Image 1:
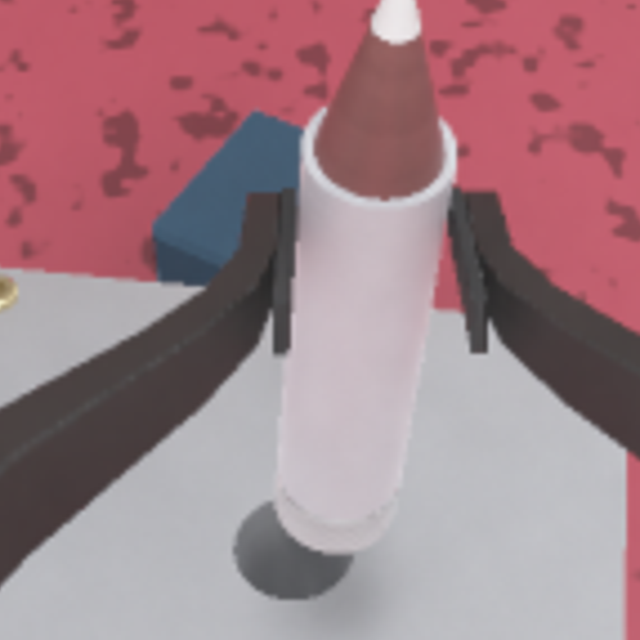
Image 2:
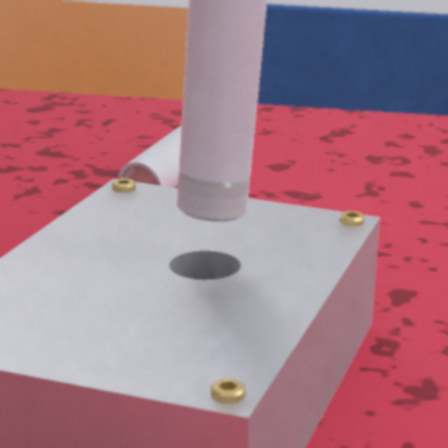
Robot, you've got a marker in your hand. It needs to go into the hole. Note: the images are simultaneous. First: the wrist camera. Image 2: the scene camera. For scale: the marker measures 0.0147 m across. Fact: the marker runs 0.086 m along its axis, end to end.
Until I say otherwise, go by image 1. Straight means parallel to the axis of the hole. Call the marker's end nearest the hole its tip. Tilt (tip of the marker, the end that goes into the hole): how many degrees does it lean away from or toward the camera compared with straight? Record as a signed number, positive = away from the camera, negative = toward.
4.1°

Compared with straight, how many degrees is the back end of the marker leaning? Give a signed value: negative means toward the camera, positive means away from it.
-4.1°

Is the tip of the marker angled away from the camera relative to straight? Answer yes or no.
yes

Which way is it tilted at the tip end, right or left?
left

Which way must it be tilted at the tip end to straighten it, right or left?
right

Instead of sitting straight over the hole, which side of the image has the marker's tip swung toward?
Left

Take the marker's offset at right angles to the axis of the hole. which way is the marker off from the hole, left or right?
right

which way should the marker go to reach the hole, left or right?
left

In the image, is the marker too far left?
No
